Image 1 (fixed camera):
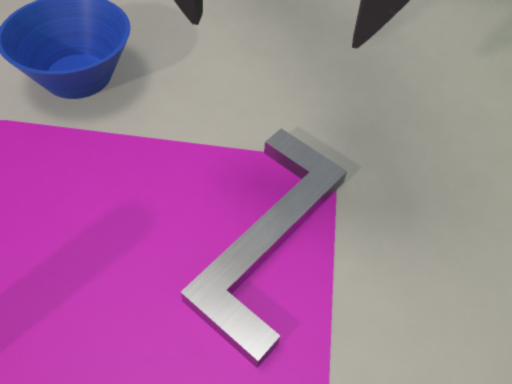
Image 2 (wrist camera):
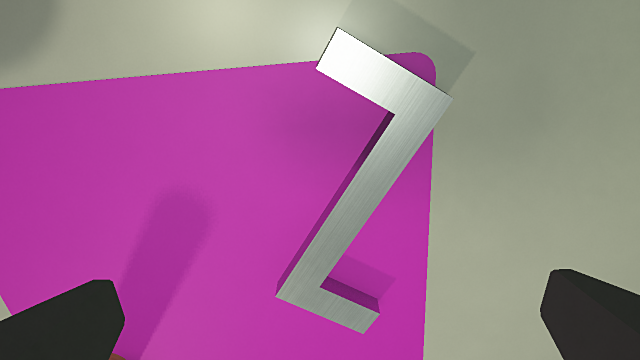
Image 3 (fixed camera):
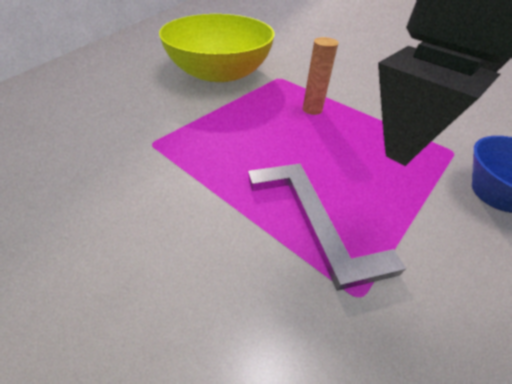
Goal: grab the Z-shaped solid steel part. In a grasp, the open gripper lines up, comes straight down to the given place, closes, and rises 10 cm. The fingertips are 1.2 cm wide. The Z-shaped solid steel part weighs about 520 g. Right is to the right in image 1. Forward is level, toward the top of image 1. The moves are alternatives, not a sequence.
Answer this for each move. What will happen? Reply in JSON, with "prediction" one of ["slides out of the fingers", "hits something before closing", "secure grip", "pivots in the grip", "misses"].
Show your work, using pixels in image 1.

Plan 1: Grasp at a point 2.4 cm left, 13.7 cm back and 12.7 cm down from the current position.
Open fingertips: (154, 336) and (296, 363)
Their height above the table: 0.8 cm
Way in: clear.
The fingers overlap it by 0.6 cm from their tips.
They meet a corner or a slope.
That's too steep for friction to hold.
Answer: {"prediction": "slides out of the fingers"}

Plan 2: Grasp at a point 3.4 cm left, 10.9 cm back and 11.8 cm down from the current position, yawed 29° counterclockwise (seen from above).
Open fingertips: (140, 319) and (276, 279)
Their height above the table: 1.7 cm
Way in: clear.
Between the pads: nothing. They close 0.3 cm short of it.
Answer: {"prediction": "misses"}
